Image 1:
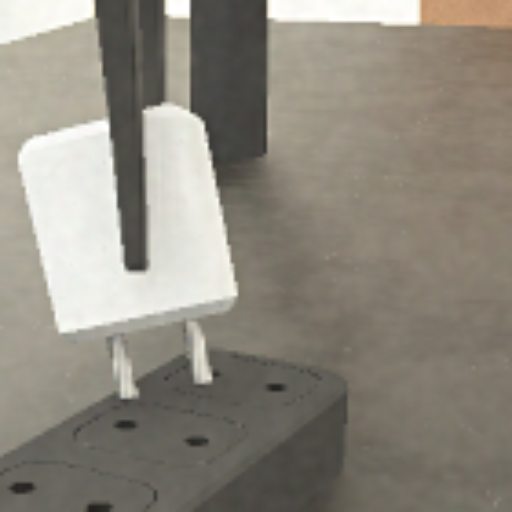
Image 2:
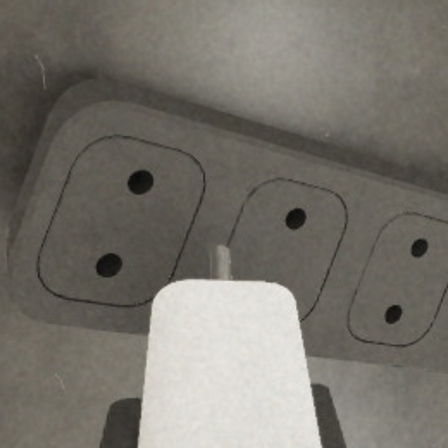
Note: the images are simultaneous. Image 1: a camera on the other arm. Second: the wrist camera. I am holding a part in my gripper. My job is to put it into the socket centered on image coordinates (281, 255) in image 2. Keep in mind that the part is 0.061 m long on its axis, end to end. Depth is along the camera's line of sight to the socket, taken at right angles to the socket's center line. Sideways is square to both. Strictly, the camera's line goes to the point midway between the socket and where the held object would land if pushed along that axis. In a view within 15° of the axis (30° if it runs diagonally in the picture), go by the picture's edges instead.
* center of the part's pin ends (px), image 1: (166, 392)
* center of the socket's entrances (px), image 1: (160, 433)
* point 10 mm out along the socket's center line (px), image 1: (159, 391)
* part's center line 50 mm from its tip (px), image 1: (119, 175)
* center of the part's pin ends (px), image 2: (215, 284)
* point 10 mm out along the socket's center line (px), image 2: (299, 278)
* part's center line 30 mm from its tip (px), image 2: (218, 420)
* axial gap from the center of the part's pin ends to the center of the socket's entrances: 3.2 mm
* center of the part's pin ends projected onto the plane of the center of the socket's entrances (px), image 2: (211, 276)
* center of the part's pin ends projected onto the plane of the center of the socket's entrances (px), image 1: (166, 404)

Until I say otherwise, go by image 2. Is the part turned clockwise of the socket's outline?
No.

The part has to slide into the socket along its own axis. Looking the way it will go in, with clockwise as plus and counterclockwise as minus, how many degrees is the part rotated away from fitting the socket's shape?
-18°

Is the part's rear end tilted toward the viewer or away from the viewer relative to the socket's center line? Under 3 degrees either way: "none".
away

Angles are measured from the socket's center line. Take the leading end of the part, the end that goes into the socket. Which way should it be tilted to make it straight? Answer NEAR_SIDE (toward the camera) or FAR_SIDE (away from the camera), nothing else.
FAR_SIDE

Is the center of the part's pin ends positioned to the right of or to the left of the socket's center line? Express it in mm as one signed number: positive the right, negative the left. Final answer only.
-15.9

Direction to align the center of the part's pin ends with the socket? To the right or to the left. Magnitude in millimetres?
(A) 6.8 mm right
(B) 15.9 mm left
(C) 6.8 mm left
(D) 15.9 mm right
D

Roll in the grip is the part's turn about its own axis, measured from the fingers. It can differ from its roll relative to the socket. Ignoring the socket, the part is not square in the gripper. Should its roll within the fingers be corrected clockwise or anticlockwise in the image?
Anticlockwise

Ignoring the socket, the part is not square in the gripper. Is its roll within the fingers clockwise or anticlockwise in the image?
Clockwise

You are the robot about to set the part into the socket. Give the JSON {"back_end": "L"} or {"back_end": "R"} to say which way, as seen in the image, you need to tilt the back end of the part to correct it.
{"back_end": "R"}

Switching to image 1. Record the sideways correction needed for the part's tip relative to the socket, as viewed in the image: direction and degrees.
Left, 11°

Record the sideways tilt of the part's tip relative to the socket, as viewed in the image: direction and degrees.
Right, 11°

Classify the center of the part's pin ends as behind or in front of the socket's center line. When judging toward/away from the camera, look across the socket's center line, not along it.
behind

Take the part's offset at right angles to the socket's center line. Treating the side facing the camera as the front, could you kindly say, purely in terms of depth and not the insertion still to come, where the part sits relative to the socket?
Behind it
